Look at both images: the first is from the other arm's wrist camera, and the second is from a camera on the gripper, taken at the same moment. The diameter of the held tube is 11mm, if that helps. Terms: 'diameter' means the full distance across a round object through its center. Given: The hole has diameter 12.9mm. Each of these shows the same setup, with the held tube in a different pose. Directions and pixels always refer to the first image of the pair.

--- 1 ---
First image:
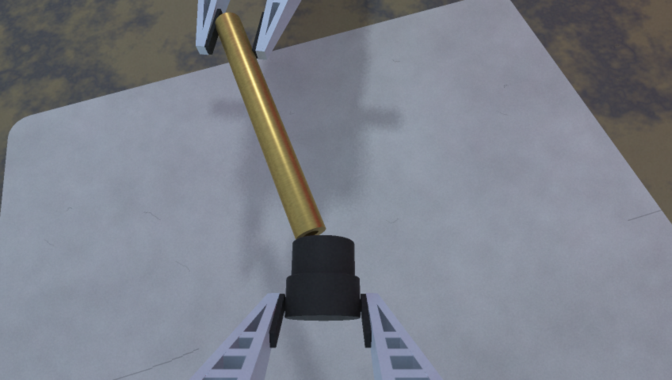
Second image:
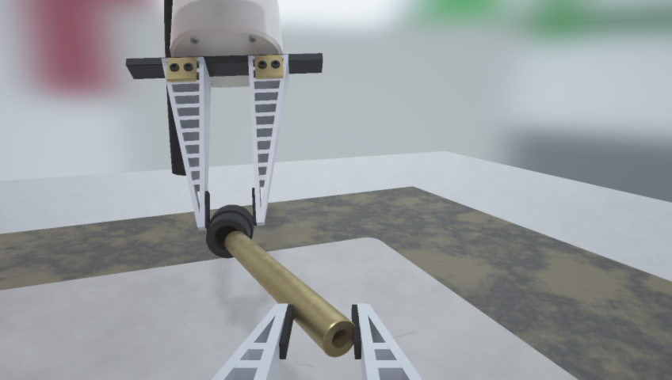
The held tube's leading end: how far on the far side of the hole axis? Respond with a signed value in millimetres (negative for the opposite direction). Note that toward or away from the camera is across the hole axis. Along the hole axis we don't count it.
1.0
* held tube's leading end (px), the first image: (311, 234)
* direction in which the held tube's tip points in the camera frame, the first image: [0.37, 0.86, -0.34]

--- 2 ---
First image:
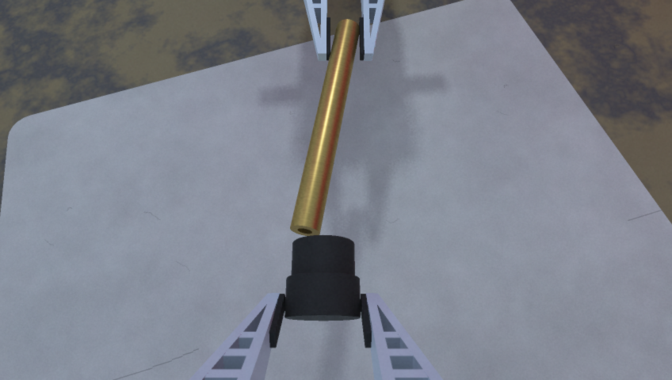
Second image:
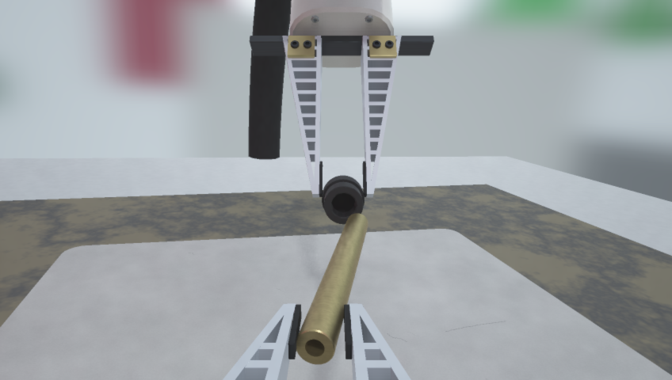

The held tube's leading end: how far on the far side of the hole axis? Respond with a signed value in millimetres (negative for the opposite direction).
8.2

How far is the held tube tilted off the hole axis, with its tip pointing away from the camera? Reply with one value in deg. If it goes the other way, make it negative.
-2
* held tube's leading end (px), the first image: (304, 231)
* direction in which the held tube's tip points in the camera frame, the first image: [-0.17, 0.90, -0.41]

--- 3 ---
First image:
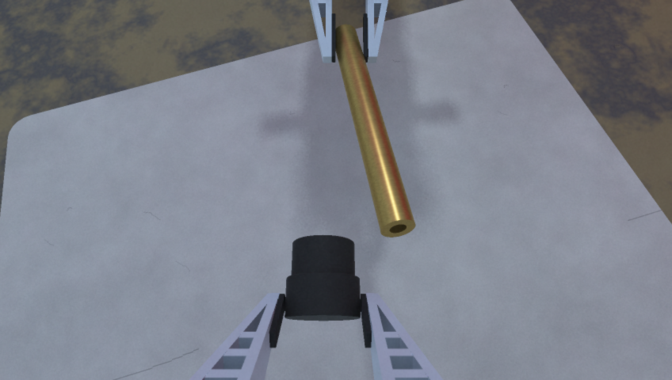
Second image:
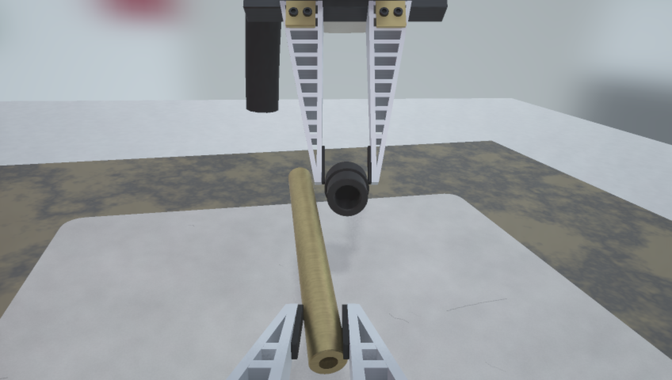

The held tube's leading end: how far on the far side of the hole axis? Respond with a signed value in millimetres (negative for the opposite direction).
-9.8

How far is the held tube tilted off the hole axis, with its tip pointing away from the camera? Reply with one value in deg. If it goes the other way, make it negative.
-12
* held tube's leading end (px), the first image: (398, 228)
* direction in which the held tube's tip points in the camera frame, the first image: [0.15, 0.82, -0.56]

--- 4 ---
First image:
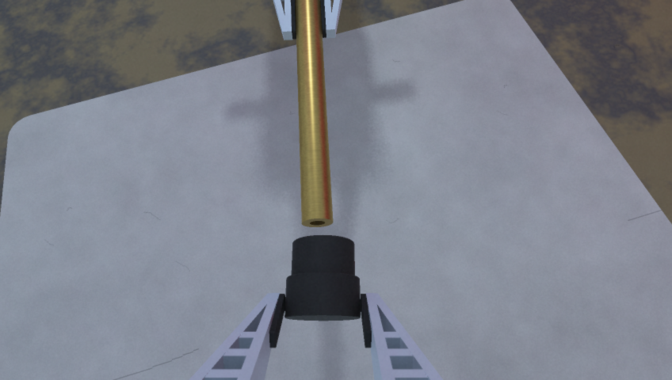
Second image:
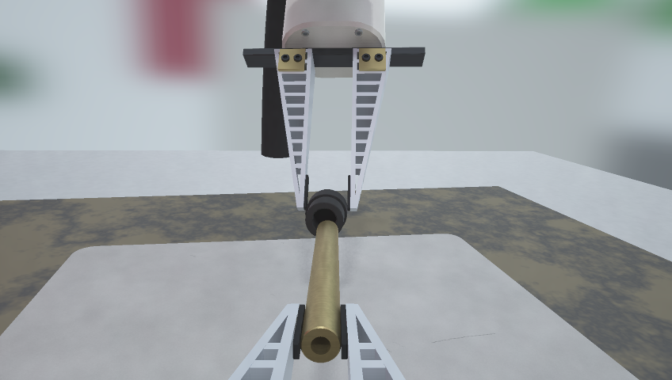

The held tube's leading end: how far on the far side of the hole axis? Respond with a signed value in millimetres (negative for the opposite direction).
2.9

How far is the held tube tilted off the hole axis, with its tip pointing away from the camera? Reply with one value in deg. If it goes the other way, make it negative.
1
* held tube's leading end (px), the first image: (317, 223)
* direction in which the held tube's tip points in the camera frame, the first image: [0.06, 0.93, -0.35]

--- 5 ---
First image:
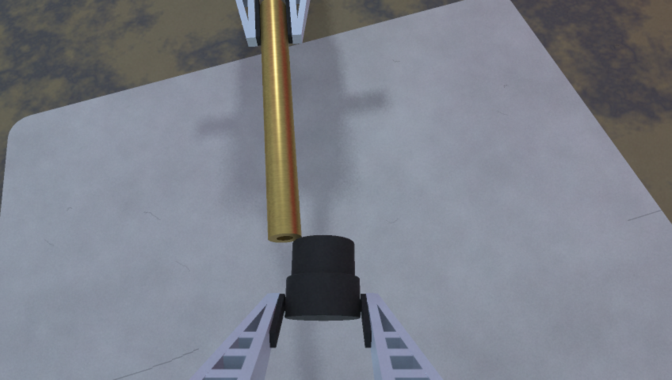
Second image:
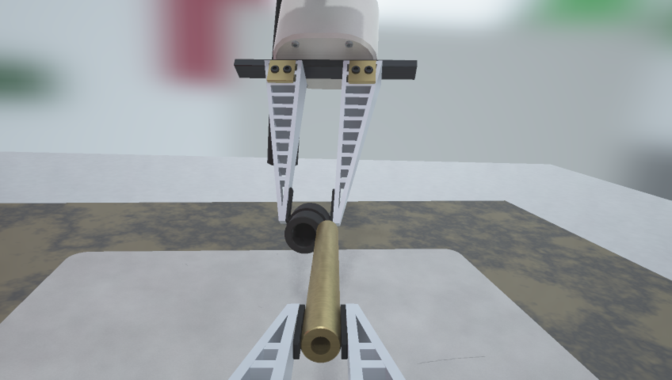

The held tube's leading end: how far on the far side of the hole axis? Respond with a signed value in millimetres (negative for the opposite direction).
-2.5

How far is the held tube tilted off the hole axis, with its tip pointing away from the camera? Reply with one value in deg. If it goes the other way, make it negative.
0
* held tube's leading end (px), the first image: (284, 238)
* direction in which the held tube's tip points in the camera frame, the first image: [0.10, 0.92, -0.37]

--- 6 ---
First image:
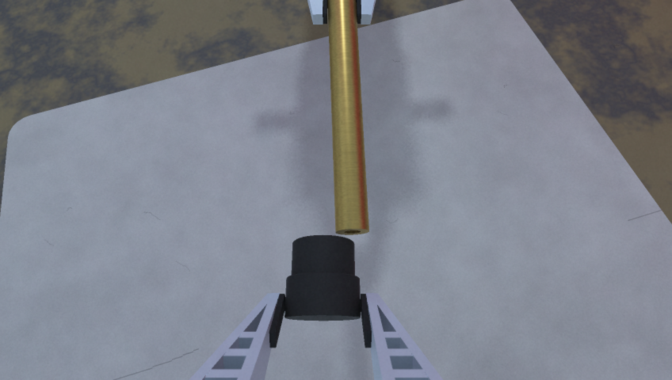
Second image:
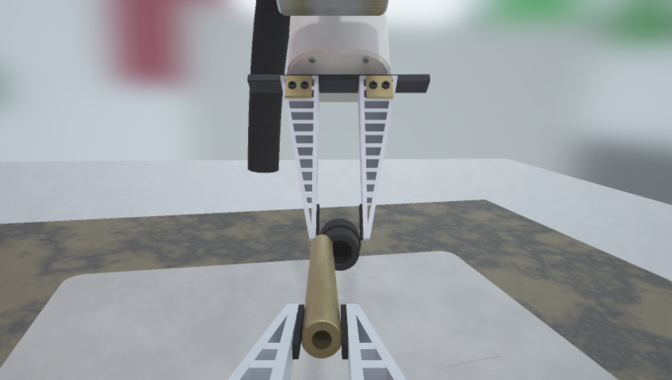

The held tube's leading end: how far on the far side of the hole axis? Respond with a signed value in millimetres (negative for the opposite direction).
-5.2

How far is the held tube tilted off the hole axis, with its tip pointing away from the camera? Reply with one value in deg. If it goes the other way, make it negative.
5
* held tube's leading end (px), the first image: (352, 231)
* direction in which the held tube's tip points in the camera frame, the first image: [0.03, 0.96, -0.28]
